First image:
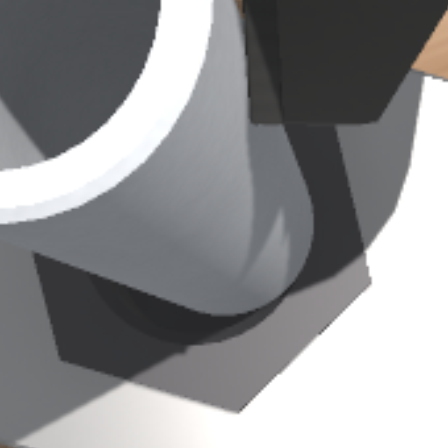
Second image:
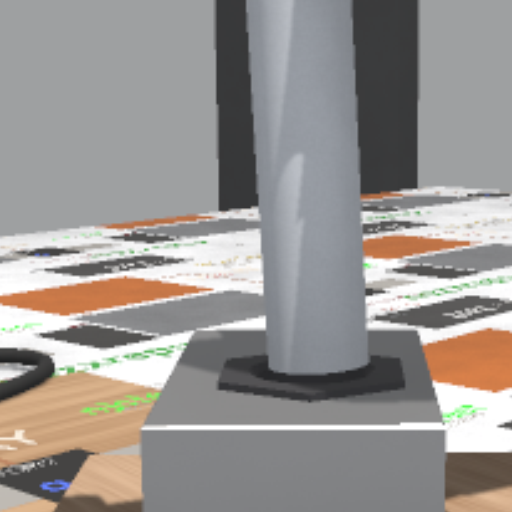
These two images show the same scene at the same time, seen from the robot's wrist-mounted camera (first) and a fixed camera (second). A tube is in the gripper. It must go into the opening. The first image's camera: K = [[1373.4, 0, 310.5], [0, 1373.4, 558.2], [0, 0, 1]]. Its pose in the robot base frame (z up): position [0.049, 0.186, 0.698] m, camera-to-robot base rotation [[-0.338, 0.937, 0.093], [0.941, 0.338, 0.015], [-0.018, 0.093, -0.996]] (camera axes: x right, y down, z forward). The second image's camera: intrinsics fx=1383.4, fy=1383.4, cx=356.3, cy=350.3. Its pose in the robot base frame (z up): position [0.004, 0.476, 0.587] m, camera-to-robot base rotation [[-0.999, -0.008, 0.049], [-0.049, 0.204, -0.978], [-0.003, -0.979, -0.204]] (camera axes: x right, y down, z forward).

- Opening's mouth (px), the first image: (192, 229)
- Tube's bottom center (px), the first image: (223, 223)
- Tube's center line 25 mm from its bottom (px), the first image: (197, 198)
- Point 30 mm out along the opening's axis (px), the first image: (164, 189)
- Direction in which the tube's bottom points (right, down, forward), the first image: [0.05, -0.13, 0.99]
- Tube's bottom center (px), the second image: (318, 363)
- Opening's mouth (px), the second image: (312, 369)
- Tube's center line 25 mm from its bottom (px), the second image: (312, 256)
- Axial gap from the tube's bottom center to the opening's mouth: 2.2 mm
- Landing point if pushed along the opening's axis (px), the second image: (318, 373)
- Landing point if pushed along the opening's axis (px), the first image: (224, 226)

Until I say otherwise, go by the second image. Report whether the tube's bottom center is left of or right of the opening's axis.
Right

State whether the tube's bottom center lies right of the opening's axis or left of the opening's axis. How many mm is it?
1.5 mm right

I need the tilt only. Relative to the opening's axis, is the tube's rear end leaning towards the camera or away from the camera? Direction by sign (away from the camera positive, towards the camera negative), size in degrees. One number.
1

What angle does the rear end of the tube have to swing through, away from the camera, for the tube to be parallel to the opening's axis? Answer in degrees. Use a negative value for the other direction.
-1

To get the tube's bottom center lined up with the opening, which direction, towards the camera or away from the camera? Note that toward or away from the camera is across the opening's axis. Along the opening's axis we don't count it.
Away

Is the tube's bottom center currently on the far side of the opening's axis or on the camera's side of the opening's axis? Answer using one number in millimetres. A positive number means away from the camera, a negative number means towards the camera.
-3.9

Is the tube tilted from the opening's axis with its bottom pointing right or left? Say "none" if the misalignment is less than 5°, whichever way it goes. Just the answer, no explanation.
none

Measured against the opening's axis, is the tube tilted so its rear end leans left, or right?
Left
